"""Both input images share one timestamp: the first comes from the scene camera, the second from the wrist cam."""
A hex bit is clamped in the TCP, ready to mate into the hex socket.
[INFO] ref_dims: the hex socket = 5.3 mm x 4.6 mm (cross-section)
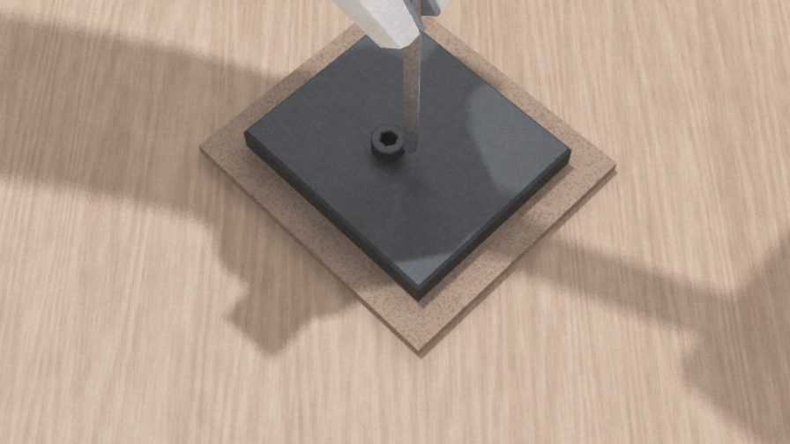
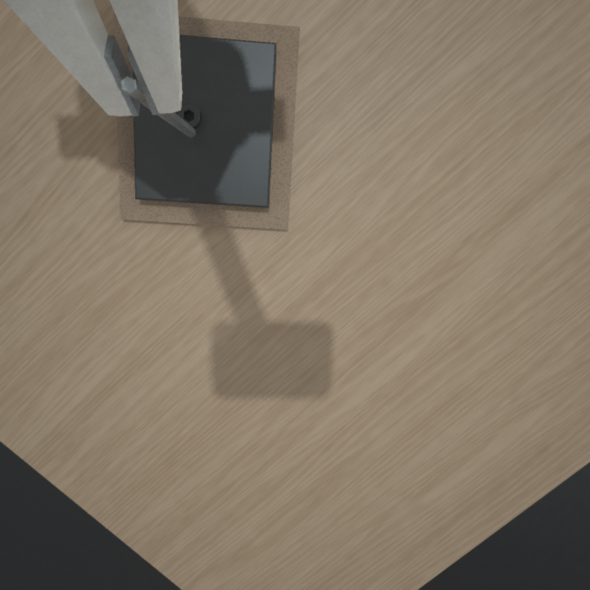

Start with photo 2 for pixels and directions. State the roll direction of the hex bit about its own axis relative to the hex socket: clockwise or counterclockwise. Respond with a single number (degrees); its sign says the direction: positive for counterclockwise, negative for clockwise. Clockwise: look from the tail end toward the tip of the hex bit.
7
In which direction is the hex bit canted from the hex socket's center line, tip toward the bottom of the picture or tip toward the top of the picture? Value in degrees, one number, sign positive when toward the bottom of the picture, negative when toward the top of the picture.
-1
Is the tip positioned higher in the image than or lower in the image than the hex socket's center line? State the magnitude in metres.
Lower, 0.008 m
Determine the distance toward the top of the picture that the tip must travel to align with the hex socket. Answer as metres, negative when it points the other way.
0.008
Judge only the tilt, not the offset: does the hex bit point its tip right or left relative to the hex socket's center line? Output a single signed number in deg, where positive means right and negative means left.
1
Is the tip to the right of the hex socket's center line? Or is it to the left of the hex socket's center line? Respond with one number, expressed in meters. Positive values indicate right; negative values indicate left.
0.001
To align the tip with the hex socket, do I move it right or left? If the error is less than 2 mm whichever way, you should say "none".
none
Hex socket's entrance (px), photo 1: (388,138)
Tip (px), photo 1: (410,147)
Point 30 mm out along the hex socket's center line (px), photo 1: (387,79)
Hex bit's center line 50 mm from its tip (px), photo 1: (412,46)
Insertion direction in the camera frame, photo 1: [0.00, 0.46, 0.89]
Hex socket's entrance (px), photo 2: (188,115)
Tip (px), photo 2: (191,132)
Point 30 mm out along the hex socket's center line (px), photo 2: (171,98)
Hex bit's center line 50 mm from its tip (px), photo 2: (157,107)
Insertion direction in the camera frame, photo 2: [-0.04, -0.21, 0.98]
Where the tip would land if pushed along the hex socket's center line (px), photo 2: (191,133)
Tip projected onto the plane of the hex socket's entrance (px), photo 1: (410,150)
